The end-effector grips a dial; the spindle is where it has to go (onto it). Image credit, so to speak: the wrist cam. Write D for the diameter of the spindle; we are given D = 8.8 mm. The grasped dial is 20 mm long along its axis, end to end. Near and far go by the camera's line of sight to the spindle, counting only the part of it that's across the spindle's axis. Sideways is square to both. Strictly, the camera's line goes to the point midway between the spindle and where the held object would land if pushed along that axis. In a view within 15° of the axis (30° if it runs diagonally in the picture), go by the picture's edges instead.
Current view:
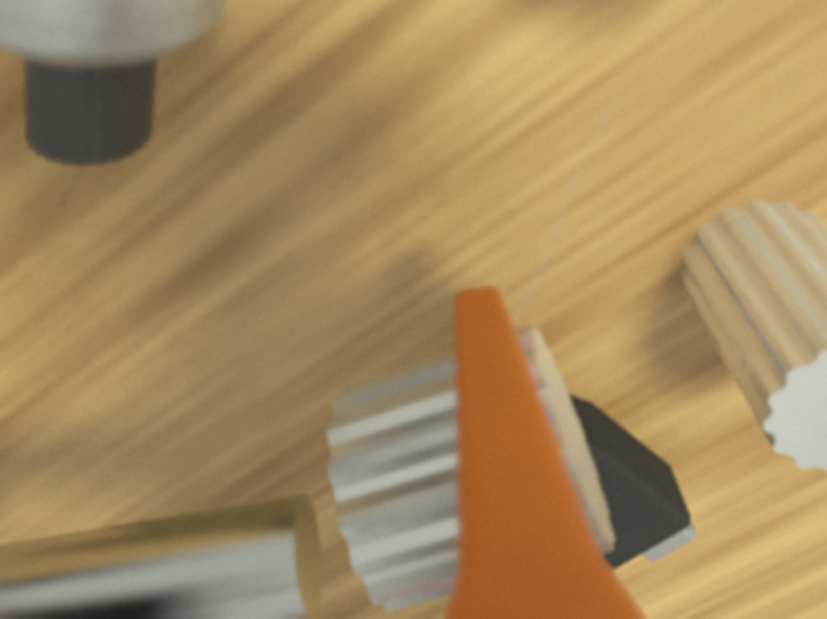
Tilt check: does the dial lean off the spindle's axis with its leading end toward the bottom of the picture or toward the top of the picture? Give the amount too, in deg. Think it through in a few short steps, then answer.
Leading end at [368, 489]
20 mm back along its center line: [568, 428]
If it were straight, that would be at [577, 454]
The difference has a component of 26.4 px toward the top of the picture
At about 13.15 px/mm, that's 26.4 / 13.15 = 2.0 mm
Its rear end leans asin(2.0 / 20) = 6° that way, so its leading end points toward the bottom of the picture
Answer: Down, 6°
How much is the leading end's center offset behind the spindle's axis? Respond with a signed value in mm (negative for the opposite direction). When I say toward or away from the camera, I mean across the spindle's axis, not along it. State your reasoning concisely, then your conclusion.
Leading end at [368, 489], spindle at [308, 552]
Gap along the axis ≈ 5.6 mm
Pushed straight on, it lands at [311, 499]
Its miss has a component of 6.9 px away from the viewer
Scale that way ≈ 2.91 px/mm
Offset = 6.9 / 2.91 = 2.4 mm
Answer: 2.4
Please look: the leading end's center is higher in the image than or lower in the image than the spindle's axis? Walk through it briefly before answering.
Leading end at [368, 489], spindle at [308, 552]
Gap along the axis ≈ 5.6 mm
Pushed straight on, it lands at [311, 499]
Its miss has a component of 51.9 px toward the top of the picture
Scale that way ≈ 13.31 px/mm
Offset = 51.9 / 13.31 = 3.9 mm
Answer: Higher
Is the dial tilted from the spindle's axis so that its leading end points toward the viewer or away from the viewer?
Away
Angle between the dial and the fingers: 90°
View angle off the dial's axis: 70°
